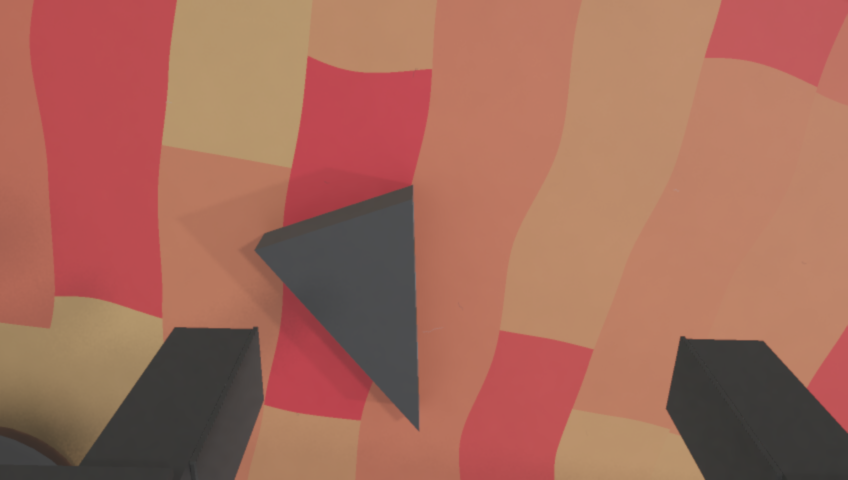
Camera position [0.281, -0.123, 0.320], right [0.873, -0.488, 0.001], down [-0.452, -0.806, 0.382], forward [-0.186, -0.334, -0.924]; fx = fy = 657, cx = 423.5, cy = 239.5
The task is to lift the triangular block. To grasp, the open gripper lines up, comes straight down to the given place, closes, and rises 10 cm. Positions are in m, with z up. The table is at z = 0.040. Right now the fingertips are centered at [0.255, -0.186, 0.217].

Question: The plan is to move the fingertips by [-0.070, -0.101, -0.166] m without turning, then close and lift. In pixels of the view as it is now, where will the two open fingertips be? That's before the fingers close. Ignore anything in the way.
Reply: [337, 389] and [493, 392]

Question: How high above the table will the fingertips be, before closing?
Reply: 0.011 m

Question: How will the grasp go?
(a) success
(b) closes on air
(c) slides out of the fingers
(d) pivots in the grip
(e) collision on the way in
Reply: a

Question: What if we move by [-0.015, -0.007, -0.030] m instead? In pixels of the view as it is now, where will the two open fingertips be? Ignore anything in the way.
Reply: [253, 343] and [577, 350]
